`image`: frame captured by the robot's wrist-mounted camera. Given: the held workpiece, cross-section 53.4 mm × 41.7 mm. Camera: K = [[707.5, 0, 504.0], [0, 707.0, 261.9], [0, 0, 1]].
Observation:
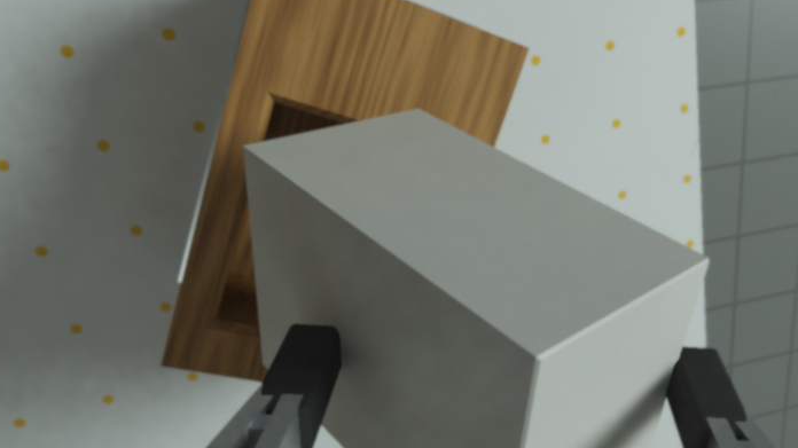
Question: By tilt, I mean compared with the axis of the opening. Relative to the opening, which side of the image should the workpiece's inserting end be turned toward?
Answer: Right

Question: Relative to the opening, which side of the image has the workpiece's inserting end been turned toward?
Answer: Left

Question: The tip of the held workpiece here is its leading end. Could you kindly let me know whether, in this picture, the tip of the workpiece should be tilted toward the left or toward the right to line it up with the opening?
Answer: The tip should be tilted toward the right.

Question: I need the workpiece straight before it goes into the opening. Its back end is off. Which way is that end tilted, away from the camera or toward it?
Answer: Away from the camera.

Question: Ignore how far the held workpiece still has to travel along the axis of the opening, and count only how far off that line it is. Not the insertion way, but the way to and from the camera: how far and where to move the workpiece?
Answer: 6.9 mm farther from the camera

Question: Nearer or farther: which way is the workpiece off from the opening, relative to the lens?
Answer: Nearer

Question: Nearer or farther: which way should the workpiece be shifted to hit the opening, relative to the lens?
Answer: Farther

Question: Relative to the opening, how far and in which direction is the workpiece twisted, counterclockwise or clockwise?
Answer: It's twisted 20° counterclockwise.

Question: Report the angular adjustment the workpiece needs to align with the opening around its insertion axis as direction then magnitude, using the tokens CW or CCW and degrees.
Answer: CW 20
